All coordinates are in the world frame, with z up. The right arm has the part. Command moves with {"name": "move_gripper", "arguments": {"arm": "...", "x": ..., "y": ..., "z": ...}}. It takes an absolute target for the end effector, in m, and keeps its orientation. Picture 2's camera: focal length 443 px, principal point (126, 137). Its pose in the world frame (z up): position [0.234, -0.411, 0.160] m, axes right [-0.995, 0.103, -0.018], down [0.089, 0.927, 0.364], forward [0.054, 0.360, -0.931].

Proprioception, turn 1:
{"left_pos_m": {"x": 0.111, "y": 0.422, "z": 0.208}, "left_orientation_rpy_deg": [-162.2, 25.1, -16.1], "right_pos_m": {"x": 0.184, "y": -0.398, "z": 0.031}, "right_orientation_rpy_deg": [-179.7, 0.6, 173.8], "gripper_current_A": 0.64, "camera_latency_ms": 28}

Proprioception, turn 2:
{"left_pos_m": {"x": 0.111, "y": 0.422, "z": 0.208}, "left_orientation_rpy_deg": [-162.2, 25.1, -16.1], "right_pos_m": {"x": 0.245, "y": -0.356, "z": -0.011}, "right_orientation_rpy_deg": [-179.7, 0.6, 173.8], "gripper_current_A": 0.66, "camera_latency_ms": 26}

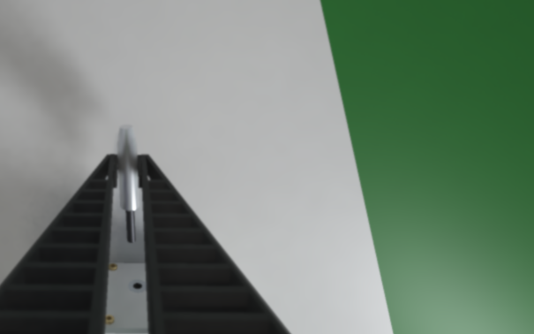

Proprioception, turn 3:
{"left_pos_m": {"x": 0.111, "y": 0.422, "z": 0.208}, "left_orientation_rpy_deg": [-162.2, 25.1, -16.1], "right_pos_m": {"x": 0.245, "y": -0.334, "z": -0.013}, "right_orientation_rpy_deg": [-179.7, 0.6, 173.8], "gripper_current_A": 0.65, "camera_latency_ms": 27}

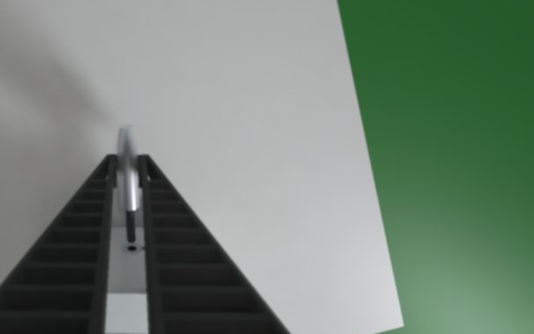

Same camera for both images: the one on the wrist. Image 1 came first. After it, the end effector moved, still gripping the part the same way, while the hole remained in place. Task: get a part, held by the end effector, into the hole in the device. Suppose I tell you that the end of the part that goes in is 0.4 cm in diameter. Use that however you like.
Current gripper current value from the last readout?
0.65 A

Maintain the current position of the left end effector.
{"name": "move_gripper", "arguments": {"arm": "left", "x": 0.111, "y": 0.422, "z": 0.208}}
